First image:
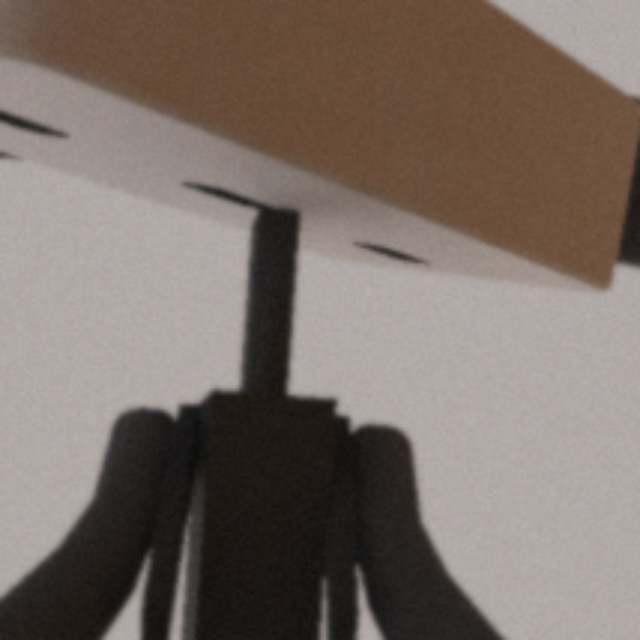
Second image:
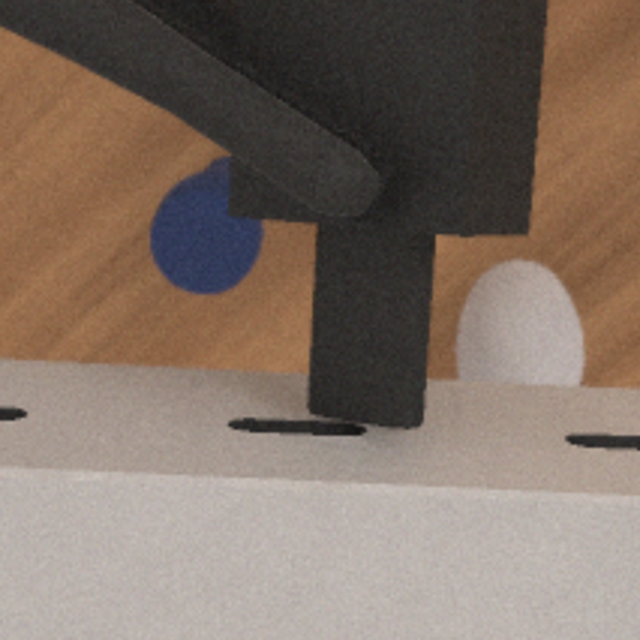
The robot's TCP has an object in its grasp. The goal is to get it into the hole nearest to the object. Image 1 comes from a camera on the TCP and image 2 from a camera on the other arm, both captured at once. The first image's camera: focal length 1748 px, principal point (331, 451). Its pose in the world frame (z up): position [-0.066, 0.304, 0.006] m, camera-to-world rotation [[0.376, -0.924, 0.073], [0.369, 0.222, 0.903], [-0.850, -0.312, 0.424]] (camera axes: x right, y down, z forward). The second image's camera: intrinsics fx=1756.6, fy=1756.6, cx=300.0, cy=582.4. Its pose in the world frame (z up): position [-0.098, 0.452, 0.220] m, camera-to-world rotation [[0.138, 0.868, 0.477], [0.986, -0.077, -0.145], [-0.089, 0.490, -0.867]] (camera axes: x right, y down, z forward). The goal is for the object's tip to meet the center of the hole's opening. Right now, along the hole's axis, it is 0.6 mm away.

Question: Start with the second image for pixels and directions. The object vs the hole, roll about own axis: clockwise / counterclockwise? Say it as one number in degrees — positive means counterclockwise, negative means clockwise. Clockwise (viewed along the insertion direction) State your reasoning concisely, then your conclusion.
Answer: Across its leading end, its midline runs from (314, 411) to (416, 428)
Matched to the hole, that would run from (302, 416) to (426, 422)
So it's rolled about 38° clockwise
Answer: -38

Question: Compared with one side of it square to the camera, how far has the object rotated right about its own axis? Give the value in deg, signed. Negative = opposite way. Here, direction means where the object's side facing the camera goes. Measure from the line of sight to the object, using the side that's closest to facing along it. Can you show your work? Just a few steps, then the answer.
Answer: Across its leading end, its midline runs from (314, 411) to (416, 428)
Square to the camera, that would run from (302, 416) to (426, 423)
So it's rolled about 35° left
Answer: -35

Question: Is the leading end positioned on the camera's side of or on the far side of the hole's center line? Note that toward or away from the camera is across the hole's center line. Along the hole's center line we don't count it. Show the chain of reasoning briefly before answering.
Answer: The second image: leading end at (364, 419), hole at (297, 427)
The first image: leading end at (275, 217), hole at (231, 197)
Let g be the gap along the axis, d the offset away from the second image's camera, and s the offset to the right in the second image
s ≈ 5.7 mm
In the second image it looks 0.9 mm out along the axis: 0.96 g + 0.28 d - 0.01 s = 0.9
In the first image it looks 4.2 mm across the axis (right is positive): 0.84 d + 0.55 s = 4.2
Solving: g = 0.6 mm, d = 1.3 mm
Answer: far side

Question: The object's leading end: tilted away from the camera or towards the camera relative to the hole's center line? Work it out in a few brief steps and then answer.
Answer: If it were straight, the object would be seen about 74° from end-on
It's seen about 81° from end-on
Its rear end leans 81 - 74 = 7° away from the camera, so its leading end points towards the camera
Answer: towards

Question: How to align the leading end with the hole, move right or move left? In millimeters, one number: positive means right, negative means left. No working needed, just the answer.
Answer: -5.7

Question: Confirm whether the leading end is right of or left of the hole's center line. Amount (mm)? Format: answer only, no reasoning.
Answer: 5.7 mm right

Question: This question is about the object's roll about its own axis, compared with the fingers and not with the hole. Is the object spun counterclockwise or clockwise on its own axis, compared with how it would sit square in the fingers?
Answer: clockwise
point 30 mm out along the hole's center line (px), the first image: (171, 540)
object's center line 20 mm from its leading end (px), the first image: (259, 443)
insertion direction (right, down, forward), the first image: [0.17, -0.98, -0.02]
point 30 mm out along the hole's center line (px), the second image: (316, 62)
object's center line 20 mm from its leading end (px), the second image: (378, 181)
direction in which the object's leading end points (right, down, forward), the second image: [-0.05, 0.97, 0.24]
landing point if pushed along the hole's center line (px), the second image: (363, 426)
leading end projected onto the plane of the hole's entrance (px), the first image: (276, 210)

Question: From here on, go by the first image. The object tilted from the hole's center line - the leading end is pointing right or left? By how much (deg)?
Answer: 6° left
